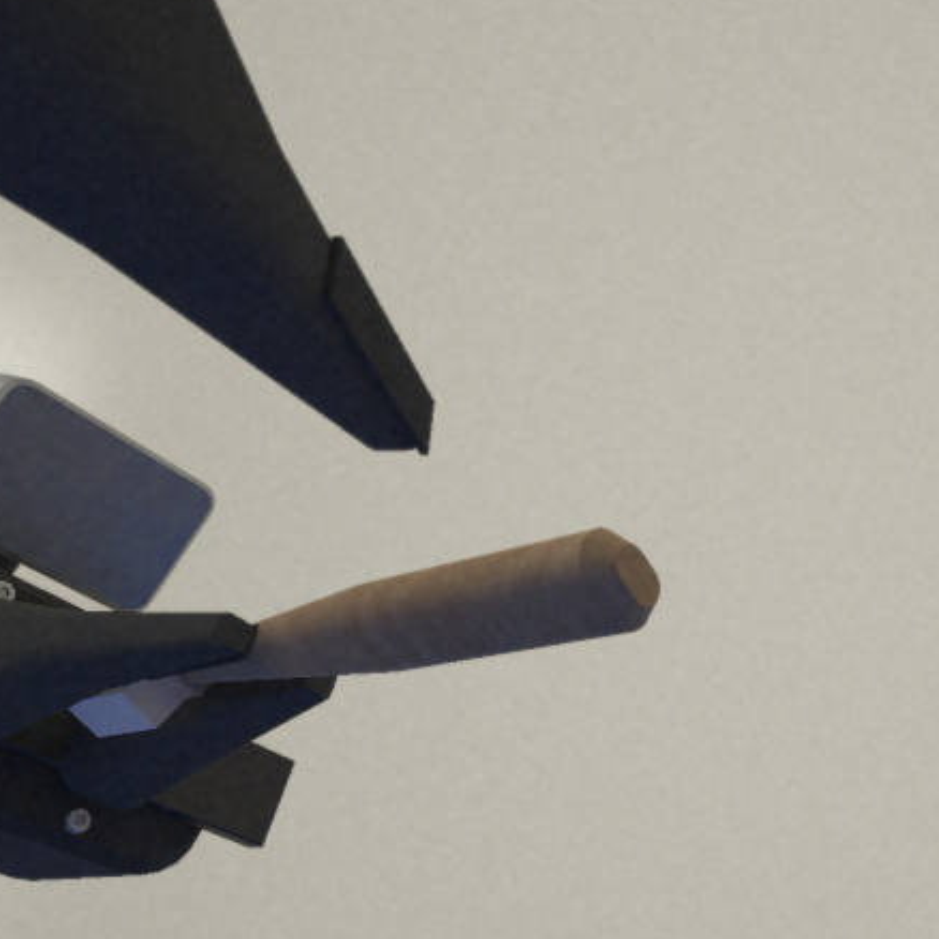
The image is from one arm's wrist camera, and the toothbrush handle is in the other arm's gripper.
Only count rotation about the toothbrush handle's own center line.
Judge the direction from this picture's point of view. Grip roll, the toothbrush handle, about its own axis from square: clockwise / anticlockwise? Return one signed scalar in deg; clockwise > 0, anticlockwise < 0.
21

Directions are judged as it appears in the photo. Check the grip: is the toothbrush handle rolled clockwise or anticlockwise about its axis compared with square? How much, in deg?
21 degrees clockwise
